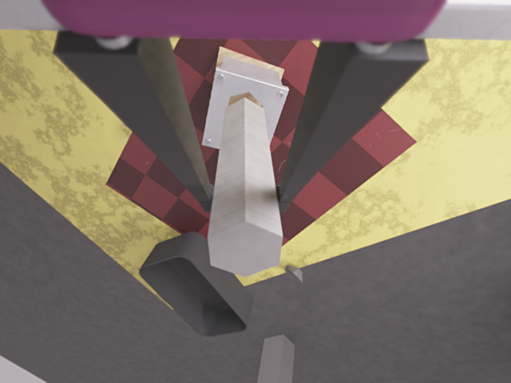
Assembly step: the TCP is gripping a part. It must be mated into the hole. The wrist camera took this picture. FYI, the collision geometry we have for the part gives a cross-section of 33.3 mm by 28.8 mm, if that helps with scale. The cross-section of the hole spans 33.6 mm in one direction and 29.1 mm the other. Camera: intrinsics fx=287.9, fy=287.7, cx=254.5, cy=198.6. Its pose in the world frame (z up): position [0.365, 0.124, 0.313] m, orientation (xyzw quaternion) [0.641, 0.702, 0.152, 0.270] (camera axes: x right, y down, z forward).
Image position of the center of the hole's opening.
x=244, y=110
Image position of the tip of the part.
x=244, y=119
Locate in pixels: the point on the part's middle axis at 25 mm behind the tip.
x=244, y=133
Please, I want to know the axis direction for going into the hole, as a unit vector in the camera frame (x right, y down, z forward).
[-0.03, -0.62, 0.79]
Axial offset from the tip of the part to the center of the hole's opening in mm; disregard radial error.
37 mm
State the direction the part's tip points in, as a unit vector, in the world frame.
[-0.05, -0.22, -0.97]
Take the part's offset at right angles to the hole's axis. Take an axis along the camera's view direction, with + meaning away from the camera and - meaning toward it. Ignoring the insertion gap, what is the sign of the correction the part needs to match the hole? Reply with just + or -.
+
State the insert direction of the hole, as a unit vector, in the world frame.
[-0.05, -0.21, -0.98]
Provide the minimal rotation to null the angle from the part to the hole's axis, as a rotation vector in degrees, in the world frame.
[0, 0, 0]
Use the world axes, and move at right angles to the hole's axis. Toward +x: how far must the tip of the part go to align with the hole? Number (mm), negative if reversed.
7
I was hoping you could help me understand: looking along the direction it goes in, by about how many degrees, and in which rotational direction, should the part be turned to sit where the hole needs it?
15° clockwise
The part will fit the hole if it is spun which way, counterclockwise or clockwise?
clockwise
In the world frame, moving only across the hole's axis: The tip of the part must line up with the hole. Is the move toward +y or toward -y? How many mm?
0 mm
